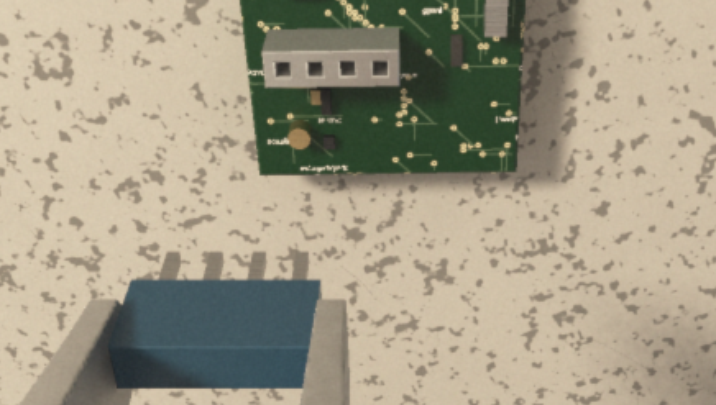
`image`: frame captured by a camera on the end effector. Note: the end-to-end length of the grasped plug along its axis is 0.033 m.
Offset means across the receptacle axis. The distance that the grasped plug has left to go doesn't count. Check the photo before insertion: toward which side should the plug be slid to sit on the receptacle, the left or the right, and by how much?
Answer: The right, 12.2 mm
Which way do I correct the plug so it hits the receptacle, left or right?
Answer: right
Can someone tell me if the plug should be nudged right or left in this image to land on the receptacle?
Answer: It should be nudged right.
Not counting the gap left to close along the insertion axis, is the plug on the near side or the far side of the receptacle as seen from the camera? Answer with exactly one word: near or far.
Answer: far
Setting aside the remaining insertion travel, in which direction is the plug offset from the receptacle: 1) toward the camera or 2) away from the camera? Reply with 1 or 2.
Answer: 2
